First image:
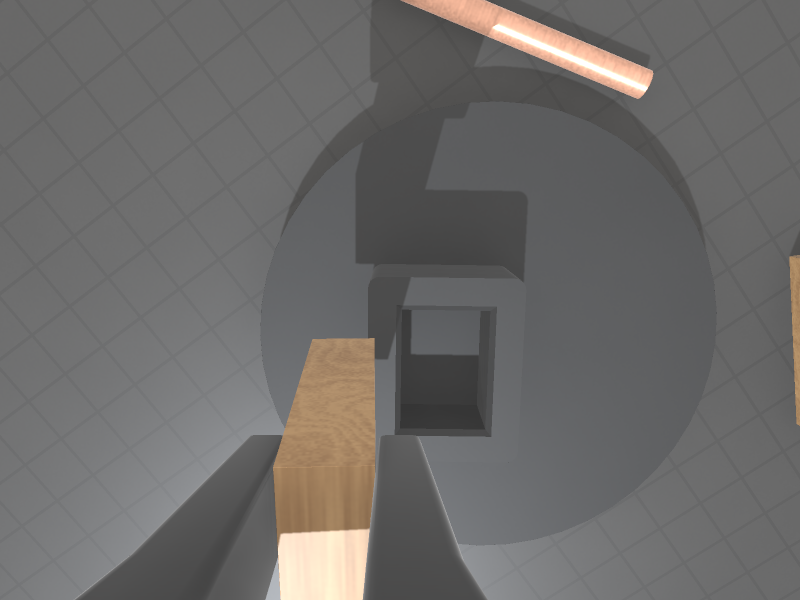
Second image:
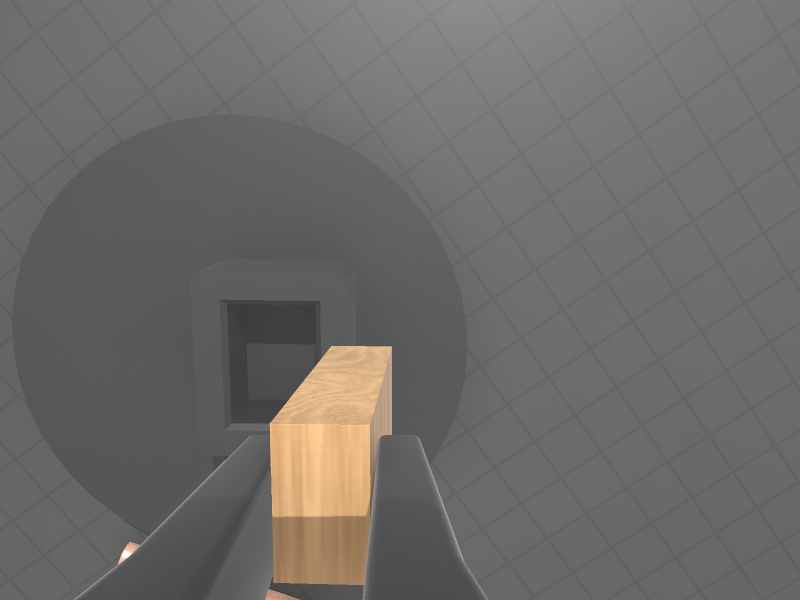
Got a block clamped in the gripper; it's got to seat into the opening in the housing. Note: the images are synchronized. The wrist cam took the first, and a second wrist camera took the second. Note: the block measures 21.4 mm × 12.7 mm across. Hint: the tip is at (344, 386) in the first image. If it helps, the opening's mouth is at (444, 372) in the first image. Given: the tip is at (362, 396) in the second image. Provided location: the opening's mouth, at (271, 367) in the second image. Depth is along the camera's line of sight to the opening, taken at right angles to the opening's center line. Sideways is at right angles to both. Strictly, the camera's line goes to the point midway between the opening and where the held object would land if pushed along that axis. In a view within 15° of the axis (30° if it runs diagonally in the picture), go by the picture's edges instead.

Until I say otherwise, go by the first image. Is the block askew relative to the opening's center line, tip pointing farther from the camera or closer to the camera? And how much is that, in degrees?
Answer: closer, 4°
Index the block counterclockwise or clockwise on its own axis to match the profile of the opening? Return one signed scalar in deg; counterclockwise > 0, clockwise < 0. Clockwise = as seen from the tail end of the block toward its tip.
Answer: -1
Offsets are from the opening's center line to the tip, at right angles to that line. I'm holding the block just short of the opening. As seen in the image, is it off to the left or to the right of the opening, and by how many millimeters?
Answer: To the left, 22.2 mm
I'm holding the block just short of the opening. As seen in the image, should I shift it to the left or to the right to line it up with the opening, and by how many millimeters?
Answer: To the right, 22.2 mm
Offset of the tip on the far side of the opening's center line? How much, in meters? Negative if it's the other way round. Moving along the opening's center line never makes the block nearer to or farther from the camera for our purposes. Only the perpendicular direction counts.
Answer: -0.0014
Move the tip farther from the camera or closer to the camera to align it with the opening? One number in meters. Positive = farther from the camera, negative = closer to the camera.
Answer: 0.0014
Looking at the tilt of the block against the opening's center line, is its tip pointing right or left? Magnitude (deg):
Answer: left, 2°
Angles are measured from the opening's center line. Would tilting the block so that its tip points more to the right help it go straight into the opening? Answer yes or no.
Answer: yes
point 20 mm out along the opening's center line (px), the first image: (451, 401)
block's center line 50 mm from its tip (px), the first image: (327, 535)
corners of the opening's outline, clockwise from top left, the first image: (401, 310), (491, 312), (486, 431), (400, 430)
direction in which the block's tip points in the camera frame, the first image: [-0.04, -0.25, 0.97]
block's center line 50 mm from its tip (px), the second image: (322, 501)
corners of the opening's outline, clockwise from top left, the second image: (225, 305), (314, 306), (316, 426), (230, 425)
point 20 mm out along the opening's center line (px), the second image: (251, 395)
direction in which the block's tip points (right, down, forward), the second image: [0.04, -0.12, 0.99]
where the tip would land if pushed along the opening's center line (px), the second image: (366, 373)
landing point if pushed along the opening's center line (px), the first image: (350, 365)
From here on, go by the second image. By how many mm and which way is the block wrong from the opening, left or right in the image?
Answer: 20.9 mm right
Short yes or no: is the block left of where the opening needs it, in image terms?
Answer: No
